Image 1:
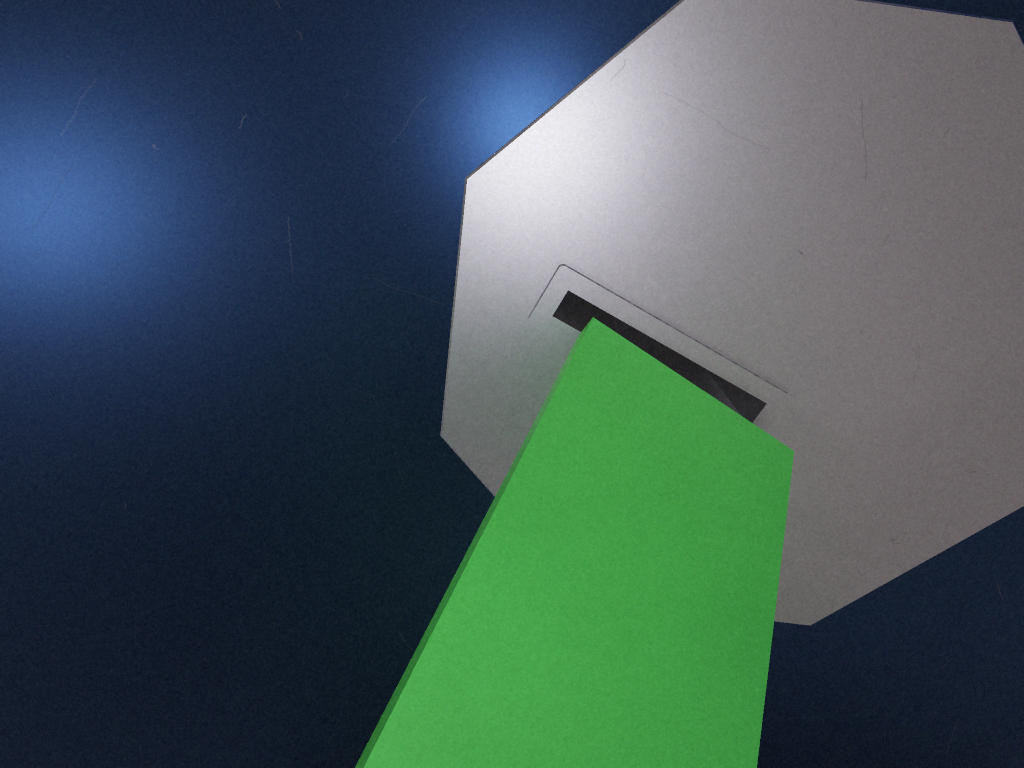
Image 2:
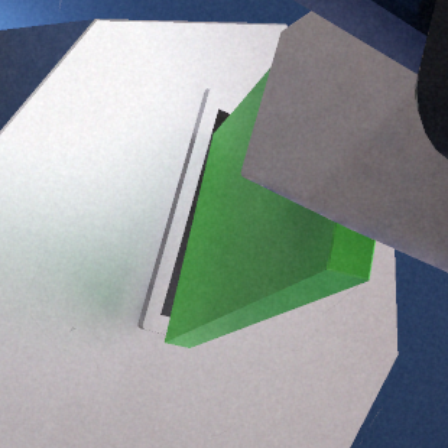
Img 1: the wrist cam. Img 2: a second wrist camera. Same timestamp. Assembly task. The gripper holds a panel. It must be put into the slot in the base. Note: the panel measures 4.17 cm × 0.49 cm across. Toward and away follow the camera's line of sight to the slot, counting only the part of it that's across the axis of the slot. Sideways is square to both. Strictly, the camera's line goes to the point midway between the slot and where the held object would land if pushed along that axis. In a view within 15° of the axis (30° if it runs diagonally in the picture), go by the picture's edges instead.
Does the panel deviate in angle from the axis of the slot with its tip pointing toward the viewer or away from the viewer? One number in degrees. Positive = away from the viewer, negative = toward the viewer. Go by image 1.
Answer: -6
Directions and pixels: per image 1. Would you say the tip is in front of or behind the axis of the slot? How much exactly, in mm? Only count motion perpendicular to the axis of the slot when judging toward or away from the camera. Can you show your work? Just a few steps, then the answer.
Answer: Image 1: tip at x=686, y=391, slot at x=661, y=360
Image 2: tip at x=201, y=237, slot at x=200, y=212
Let g be the gap along the axis, d the offset away from image 1's camera, and s the offset to the right in image 1
s ≈ 0.8 mm
In image 1 it looks 6.7 mm out along the axis: 0.37 g + 0.93 d - 0.01 s = 6.7
In image 2 it looks 0.9 mm out along the axis: 0.62 g - 0.48 d + 0.62 s = 0.9
Solving: g = 4.8 mm, d = 5.3 mm
Answer: behind, 5.3 mm
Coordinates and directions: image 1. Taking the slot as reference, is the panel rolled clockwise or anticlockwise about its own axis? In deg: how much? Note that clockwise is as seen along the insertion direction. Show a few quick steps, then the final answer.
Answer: Across its tip, its midline runs from x=586, y=325 to x=784, y=457
Matched to the slot, that would run from x=585, y=326 to x=785, y=456
So it's rolled about 1° clockwise
Answer: clockwise, 1 degree
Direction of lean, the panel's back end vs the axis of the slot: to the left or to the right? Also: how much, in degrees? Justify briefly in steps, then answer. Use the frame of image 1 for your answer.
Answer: Tip at x=686, y=391
50 mm back along its center line: x=608, y=649
If it were straight, that would be at x=791, y=562
The difference has a component of 210.8 px to the left
At about 8.72 px/mm, that's 210.8 / 8.72 = 24.2 mm
Its back end leans asin(24.2 / 50) = 29° that way, so its tip points to the right
Answer: left, 29 degrees
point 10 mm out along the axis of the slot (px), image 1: x=673, y=380
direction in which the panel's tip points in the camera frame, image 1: [0.36, -0.62, 0.69]
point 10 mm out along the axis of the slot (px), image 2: x=232, y=216
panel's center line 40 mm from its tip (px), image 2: x=257, y=192
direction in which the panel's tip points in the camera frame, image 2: [-0.37, 0.27, 0.89]
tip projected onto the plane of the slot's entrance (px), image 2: x=186, y=235
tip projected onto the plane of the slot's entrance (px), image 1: x=680, y=382
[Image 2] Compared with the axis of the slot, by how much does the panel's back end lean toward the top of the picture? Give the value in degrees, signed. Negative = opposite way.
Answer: +12
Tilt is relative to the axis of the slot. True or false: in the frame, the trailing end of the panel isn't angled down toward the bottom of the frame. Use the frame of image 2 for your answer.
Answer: True
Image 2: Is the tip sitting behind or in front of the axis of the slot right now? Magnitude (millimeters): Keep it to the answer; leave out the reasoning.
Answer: in front, 2.6 mm
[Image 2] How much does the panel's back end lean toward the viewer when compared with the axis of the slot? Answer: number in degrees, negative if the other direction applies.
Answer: +27
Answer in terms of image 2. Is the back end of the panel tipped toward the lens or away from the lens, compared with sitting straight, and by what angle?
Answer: Toward the lens, 27°
